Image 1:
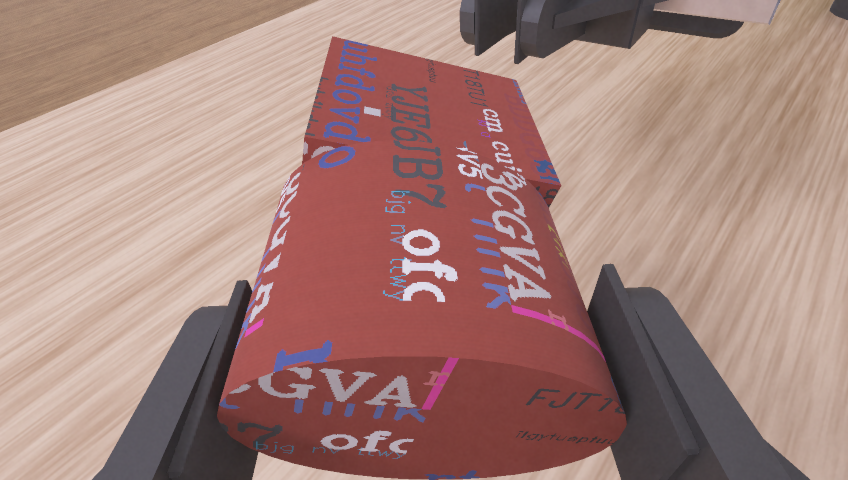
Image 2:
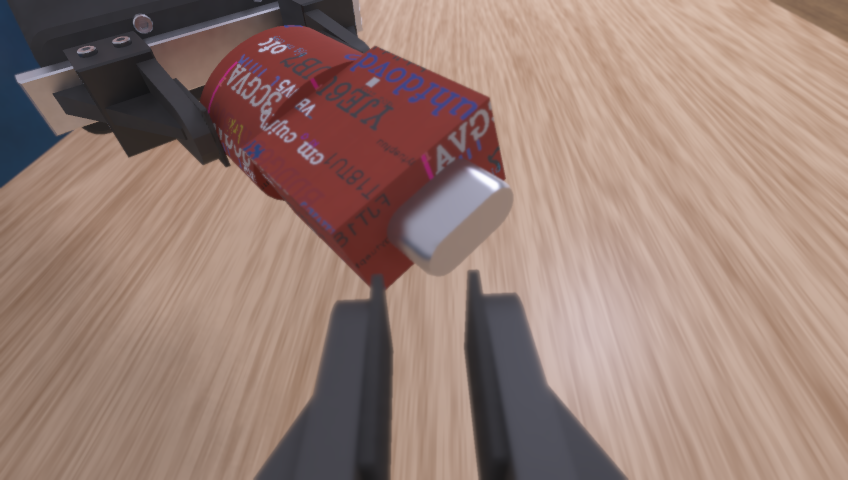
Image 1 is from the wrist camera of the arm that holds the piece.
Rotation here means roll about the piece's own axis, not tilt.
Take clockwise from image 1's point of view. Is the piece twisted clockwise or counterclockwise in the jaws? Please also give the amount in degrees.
clockwise, 16 degrees
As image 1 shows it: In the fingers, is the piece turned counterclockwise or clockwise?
clockwise
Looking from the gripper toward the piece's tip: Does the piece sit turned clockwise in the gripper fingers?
yes
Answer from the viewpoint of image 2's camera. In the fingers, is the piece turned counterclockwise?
yes
